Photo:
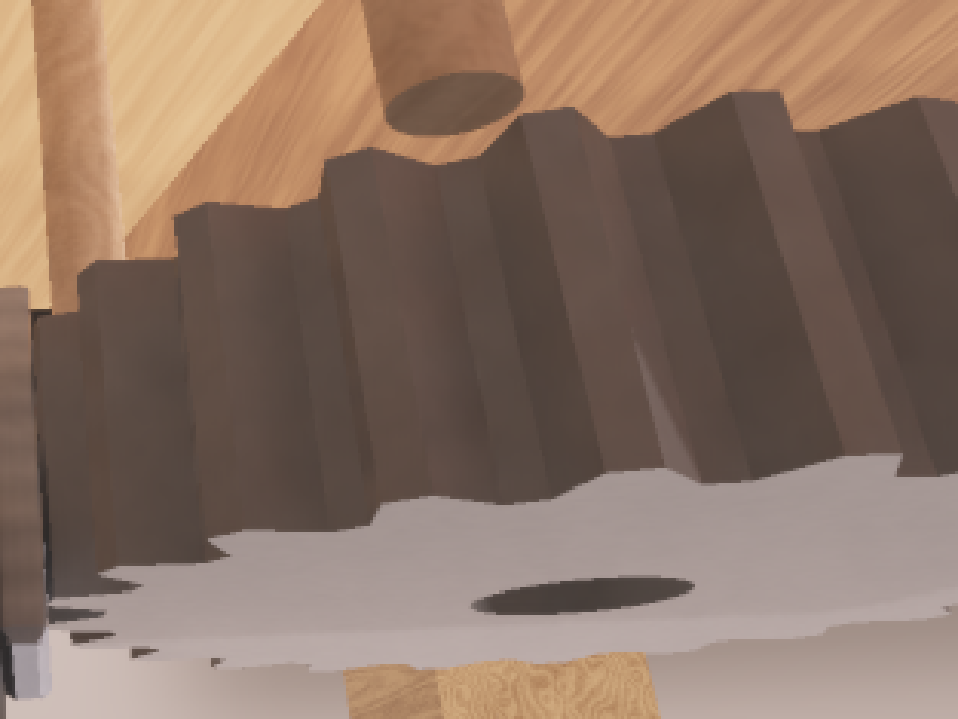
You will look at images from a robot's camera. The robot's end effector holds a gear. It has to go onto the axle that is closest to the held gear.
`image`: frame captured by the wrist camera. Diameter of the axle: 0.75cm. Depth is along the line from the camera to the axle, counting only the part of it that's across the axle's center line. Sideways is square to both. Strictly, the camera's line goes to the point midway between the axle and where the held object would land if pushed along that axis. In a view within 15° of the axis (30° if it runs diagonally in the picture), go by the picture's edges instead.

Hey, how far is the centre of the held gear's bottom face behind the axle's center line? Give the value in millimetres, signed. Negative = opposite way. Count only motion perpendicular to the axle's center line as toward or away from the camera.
0
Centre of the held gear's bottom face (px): (521, 331)
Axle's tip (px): (453, 105)
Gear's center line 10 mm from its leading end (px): (566, 534)
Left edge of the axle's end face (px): (384, 119)
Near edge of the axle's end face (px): (446, 74)
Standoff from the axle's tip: 13 mm
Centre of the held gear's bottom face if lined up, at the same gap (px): (504, 336)
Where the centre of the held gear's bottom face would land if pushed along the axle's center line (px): (469, 98)
